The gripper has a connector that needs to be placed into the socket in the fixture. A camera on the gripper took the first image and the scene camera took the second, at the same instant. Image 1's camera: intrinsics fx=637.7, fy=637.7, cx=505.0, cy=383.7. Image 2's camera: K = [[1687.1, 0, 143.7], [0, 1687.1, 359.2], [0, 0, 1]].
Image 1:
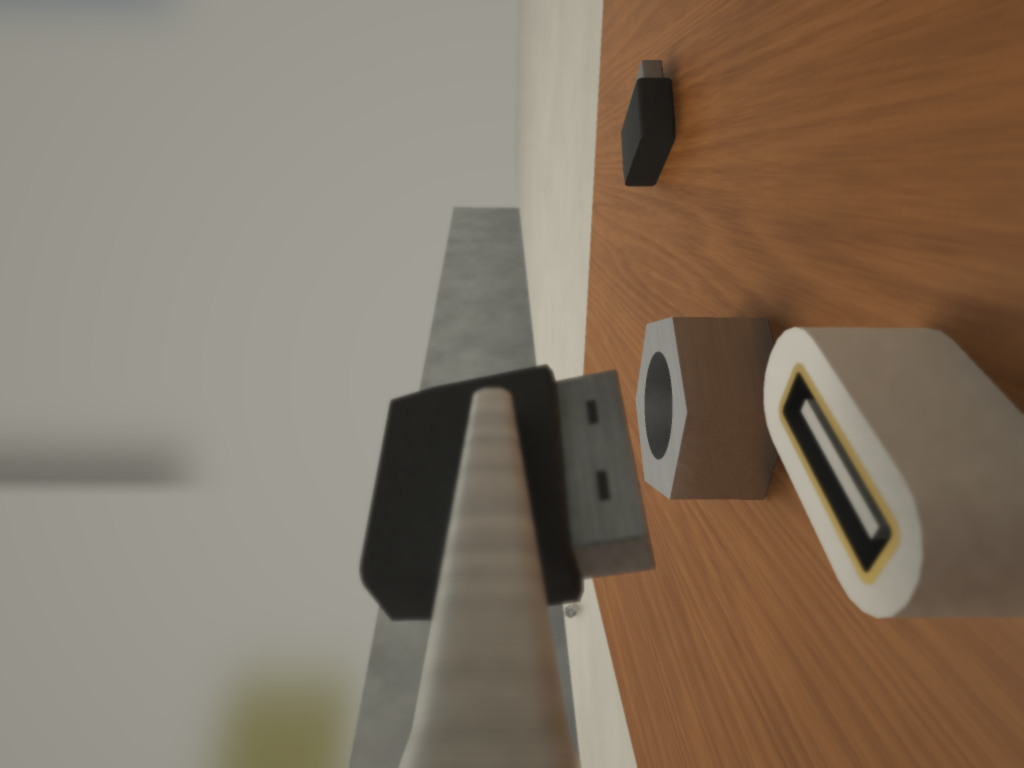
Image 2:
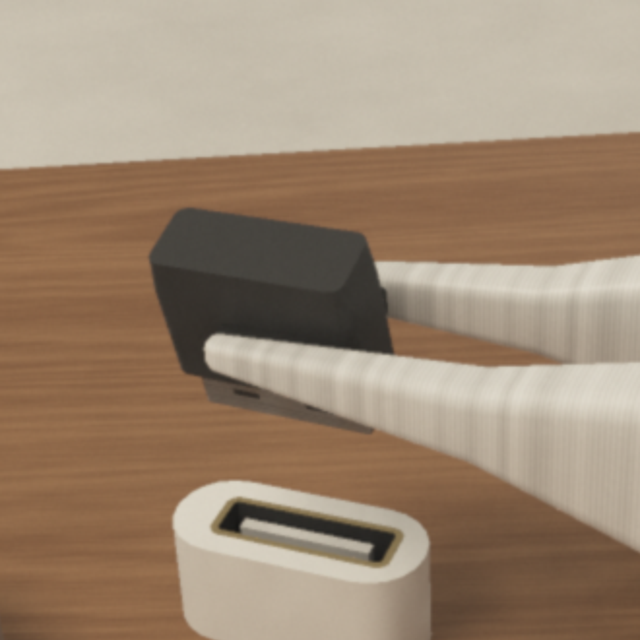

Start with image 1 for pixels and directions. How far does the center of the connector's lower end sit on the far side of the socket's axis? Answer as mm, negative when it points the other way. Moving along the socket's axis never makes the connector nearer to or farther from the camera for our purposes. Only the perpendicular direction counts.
-0.1
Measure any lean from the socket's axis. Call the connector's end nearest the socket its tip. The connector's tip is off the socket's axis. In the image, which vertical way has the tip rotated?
Up
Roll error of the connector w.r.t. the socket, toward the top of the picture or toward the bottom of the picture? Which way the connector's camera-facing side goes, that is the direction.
down
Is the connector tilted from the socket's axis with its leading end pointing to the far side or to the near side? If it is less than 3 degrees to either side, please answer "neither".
near side
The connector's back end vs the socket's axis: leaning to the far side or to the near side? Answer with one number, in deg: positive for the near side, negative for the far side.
-13
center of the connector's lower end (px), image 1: (634, 459)
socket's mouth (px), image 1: (828, 462)
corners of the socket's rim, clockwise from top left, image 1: (798, 369), (894, 533), (866, 576), (781, 411)
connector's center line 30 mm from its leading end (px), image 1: (396, 500)
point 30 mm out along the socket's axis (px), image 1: (577, 461)
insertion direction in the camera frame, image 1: [1.00, 0.01, 0.02]
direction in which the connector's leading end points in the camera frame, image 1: [0.97, -0.19, -0.17]
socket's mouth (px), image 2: (305, 531)
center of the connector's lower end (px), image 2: (296, 401)
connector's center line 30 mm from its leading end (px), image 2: (256, 250)
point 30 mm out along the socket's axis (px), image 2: (294, 362)
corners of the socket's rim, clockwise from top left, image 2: (235, 500), (397, 533), (380, 564), (215, 529)
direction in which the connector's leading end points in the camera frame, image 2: [0.24, 0.67, 0.70]
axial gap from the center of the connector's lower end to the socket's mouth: 23.3 mm
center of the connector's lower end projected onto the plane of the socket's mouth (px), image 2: (305, 530)
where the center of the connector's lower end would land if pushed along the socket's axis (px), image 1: (829, 460)
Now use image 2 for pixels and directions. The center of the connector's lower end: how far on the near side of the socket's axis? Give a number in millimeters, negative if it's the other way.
-0.3
